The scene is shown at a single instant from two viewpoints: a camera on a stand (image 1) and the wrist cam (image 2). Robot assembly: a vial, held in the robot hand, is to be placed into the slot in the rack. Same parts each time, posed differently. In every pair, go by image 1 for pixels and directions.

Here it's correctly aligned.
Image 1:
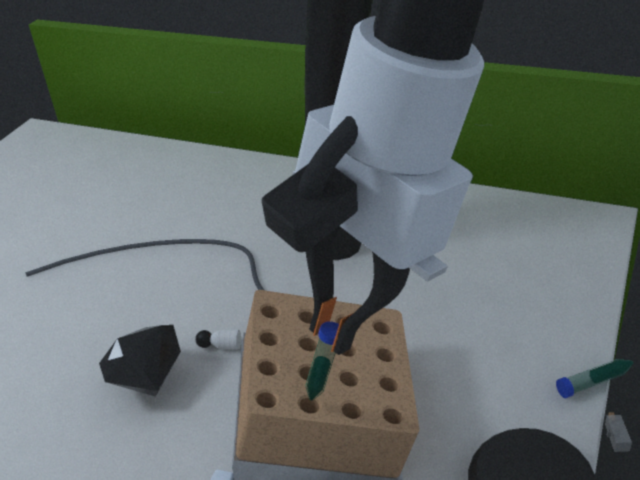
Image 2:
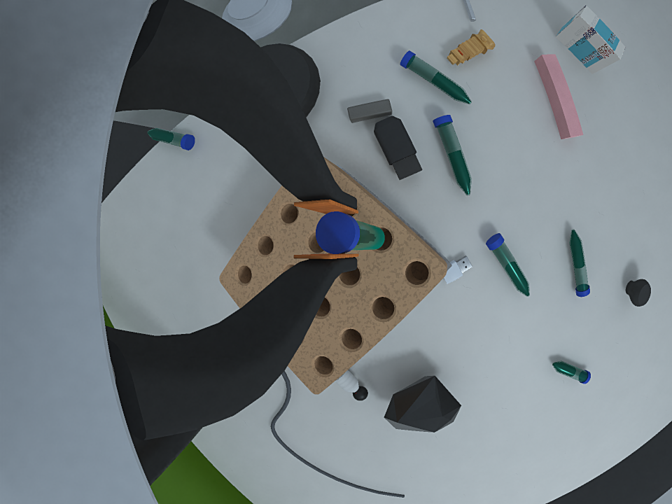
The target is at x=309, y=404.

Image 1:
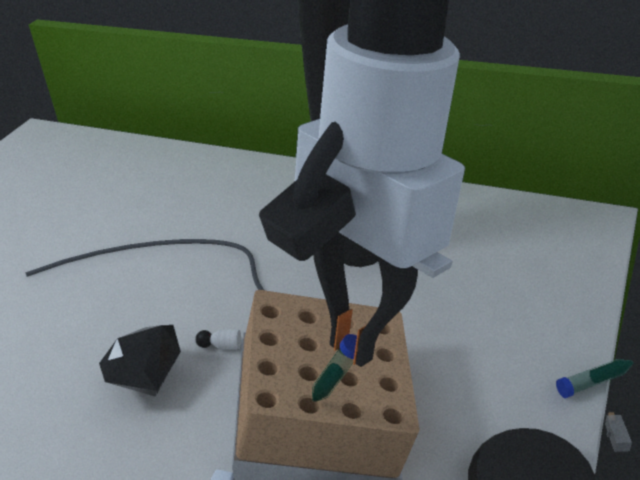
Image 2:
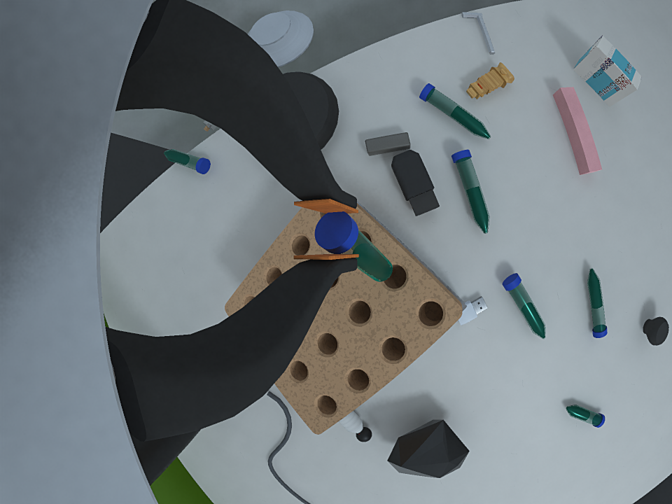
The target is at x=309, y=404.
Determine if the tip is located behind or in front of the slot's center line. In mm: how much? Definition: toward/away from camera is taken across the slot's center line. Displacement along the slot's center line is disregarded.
behind, 2.7 mm
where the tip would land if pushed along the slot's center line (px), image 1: x=313, y=402
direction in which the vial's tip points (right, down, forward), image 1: [-0.40, 0.67, 0.63]

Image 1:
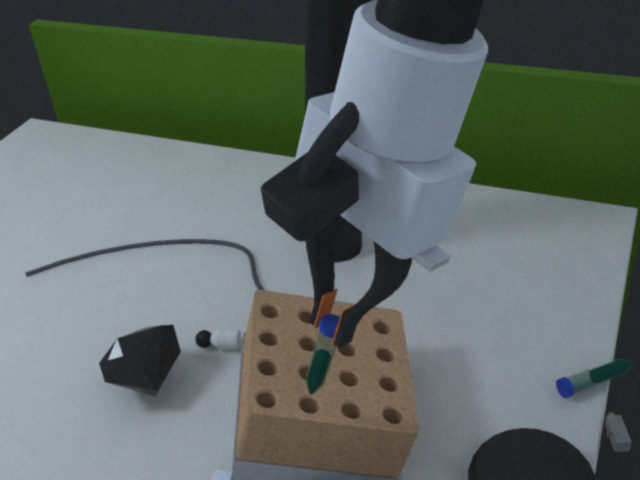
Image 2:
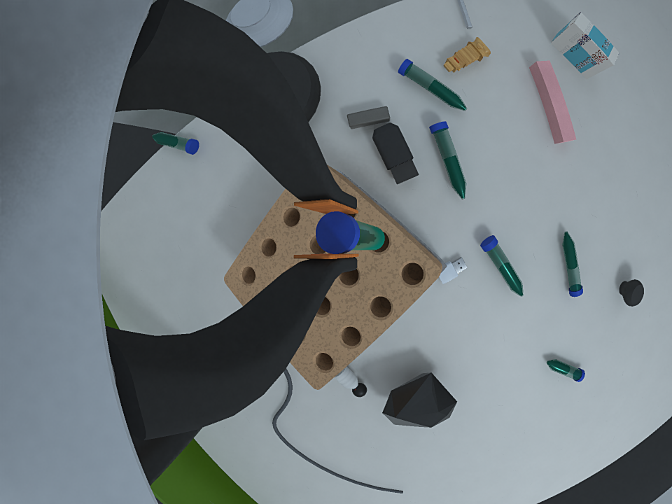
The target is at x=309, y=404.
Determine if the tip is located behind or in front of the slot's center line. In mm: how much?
in front, 4.2 mm
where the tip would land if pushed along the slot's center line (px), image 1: x=306, y=407
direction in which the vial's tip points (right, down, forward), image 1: [-0.21, 0.78, 0.59]

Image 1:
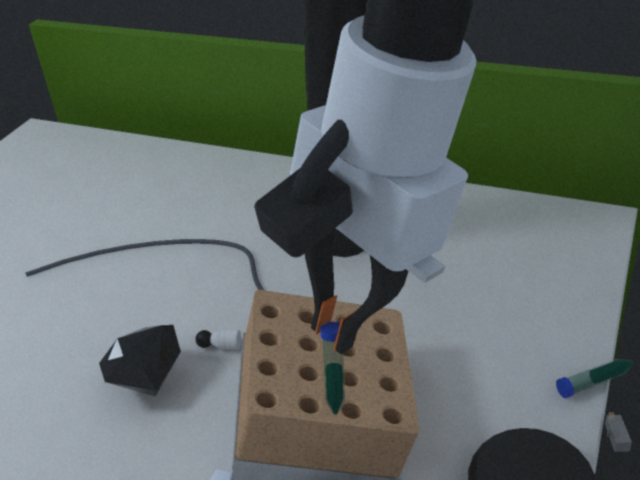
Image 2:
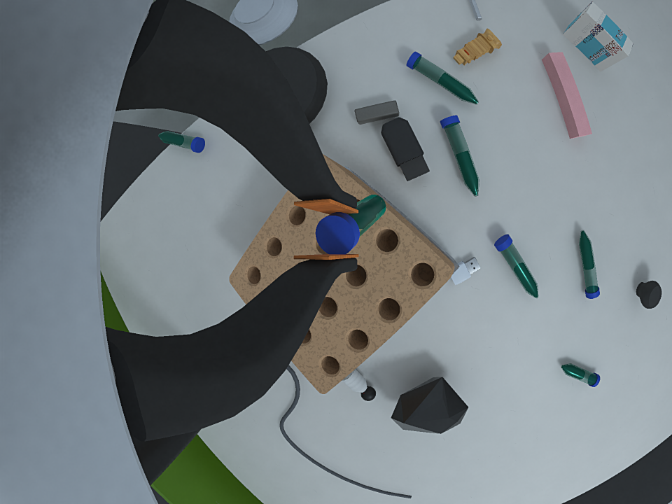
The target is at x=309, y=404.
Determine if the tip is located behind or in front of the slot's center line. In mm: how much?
in front, 12.0 mm
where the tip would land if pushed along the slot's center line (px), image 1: x=332, y=424
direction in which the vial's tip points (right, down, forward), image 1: [0.04, 0.92, 0.40]
